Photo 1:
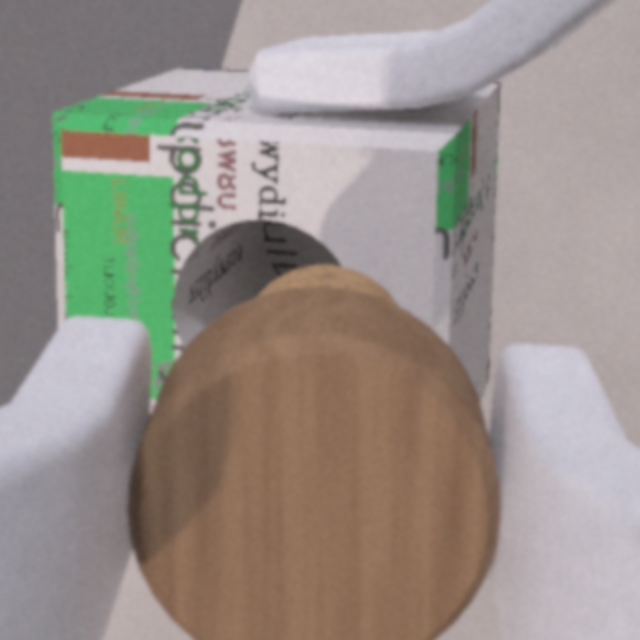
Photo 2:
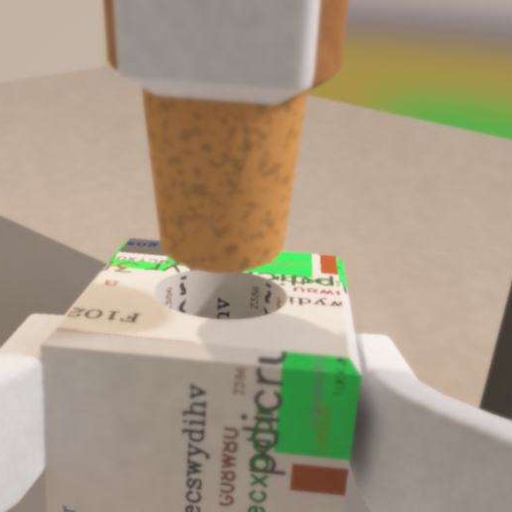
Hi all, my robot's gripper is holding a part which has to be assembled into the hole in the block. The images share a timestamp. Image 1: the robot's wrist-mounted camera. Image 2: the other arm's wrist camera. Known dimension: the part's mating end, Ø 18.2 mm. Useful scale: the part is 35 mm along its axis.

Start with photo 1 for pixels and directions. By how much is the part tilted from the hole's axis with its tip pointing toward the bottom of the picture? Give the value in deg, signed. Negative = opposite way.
-1

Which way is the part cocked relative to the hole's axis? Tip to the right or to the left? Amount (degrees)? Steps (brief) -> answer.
Tip at (324, 346)
30 mm back along its center line: (315, 487)
If it were straight, that would be at (228, 476)
The difference has a component of 84.8 px to the right
At about 13.71 px/mm, that's 84.8 / 13.71 = 6.2 mm
Its back end leans asin(6.2 / 30) = 12° that way, so its tip points to the left
Final answer: left, 12 deg

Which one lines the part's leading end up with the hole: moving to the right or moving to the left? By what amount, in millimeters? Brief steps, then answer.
Tip at (324, 346), hole at (264, 312)
Gap along the axis ≈ 10.6 mm
Pushed straight in, it lands at (349, 314)
Its miss has a component of 85.2 px to the right
Scale that way ≈ 9.79 px/mm
Offset = 85.2 / 9.79 = 8.7 mm
Final answer: left, 8.7 mm

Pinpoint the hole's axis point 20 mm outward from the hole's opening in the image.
(202, 378)

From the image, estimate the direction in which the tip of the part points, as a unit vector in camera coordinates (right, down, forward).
[0.00, -0.21, 0.98]

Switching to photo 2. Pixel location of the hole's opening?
(221, 292)

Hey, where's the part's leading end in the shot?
(222, 240)

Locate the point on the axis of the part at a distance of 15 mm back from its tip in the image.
(224, 126)

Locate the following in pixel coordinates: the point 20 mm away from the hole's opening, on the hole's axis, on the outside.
(229, 153)

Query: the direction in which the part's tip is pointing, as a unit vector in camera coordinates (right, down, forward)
[-0.03, 0.85, 0.52]

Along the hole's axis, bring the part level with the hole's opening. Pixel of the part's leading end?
(217, 316)
